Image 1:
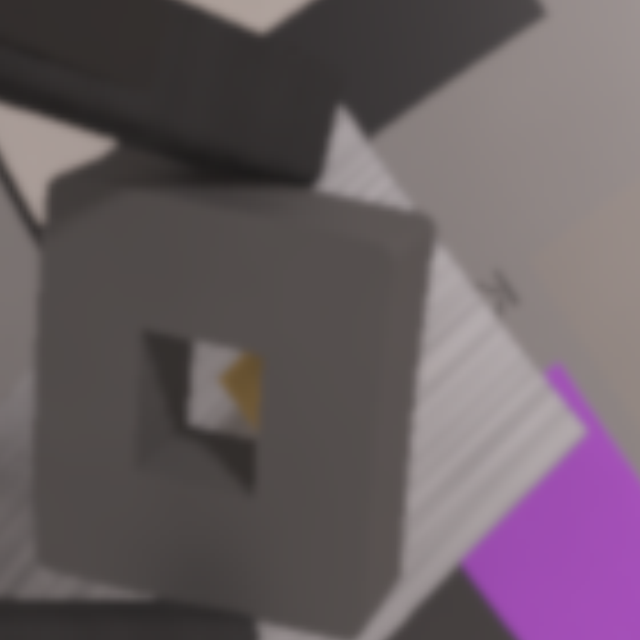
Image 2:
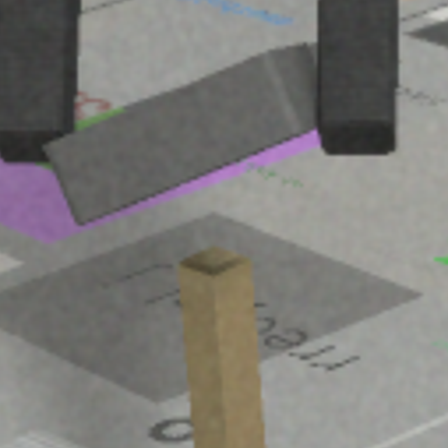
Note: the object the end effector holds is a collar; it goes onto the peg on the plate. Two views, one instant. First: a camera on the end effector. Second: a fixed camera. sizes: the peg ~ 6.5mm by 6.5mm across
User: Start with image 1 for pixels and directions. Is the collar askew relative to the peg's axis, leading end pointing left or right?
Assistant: right
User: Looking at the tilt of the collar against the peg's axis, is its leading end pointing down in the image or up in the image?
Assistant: up
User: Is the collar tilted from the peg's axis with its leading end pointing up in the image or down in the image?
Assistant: up
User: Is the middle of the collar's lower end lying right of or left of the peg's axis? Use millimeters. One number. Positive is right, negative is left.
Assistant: -1
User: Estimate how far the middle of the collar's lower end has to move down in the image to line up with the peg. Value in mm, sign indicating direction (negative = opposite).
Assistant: 1
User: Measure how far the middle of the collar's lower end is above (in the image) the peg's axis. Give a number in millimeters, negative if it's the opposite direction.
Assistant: 1
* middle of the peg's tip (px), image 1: [265, 381]
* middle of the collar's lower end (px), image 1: [249, 371]
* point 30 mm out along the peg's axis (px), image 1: [243, 373]
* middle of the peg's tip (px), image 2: [213, 256]
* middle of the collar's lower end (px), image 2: [211, 172]
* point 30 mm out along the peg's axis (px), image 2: [194, 21]
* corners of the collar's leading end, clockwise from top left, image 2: [74, 228], [302, 134], [340, 119], [128, 207]
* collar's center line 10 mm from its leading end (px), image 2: [179, 95]
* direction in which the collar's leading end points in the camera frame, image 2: [0.38, 0.92, 0.12]
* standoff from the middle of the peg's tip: 11 mm
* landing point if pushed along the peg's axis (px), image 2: [218, 253]
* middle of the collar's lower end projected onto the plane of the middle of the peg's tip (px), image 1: [256, 374]
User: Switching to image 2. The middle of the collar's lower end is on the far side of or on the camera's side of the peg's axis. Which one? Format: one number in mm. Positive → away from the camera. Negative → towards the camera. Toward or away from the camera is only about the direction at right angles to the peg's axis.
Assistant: 1
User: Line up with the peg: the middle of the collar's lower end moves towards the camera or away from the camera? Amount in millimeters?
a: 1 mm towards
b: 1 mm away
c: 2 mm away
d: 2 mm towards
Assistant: a
